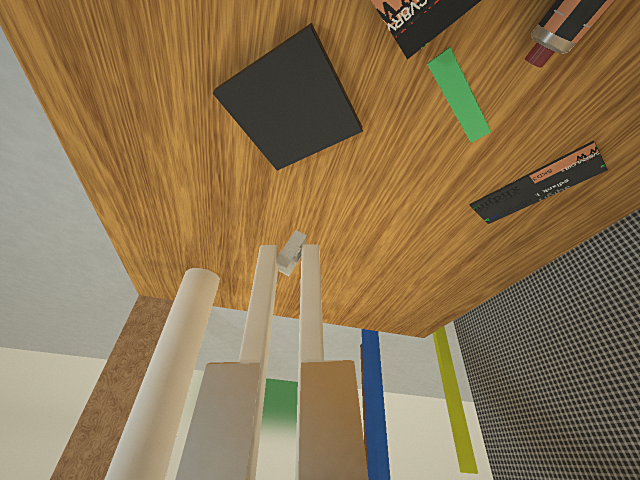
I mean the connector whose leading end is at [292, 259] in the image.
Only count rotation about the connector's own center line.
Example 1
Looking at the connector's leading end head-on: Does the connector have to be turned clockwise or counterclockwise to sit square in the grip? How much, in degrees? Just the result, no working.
Clockwise, 29 degrees
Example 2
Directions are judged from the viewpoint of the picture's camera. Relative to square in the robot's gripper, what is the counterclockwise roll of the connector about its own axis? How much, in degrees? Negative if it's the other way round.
-29
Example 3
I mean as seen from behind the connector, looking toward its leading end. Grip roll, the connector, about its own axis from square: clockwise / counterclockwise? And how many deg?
Clockwise, 29 degrees
